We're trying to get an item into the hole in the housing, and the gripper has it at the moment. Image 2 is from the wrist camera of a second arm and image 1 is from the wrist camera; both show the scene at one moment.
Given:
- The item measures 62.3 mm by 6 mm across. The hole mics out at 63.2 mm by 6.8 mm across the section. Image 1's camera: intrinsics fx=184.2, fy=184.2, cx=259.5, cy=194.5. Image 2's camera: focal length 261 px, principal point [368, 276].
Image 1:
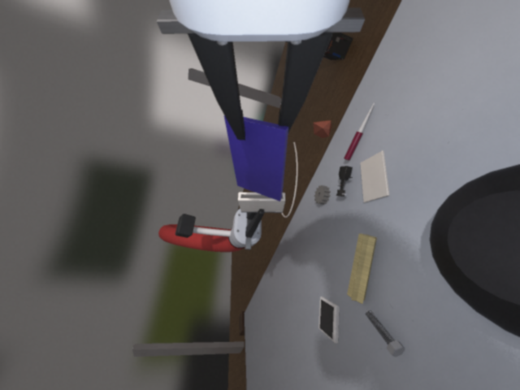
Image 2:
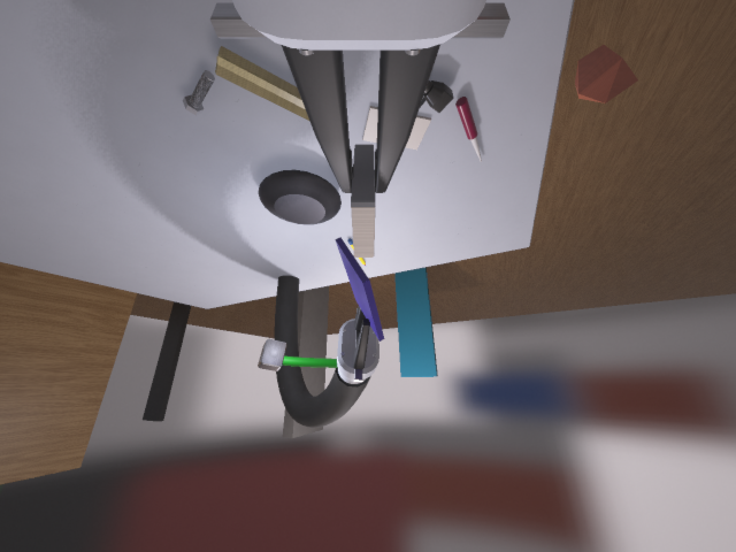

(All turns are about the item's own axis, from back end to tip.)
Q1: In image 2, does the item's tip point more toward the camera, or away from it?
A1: Toward
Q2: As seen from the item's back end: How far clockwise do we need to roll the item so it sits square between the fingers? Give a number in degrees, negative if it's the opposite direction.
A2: -26
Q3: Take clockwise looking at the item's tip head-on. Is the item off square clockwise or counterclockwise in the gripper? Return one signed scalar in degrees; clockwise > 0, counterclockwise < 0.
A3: -26
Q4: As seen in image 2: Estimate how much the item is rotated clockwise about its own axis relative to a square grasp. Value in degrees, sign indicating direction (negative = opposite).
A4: -26
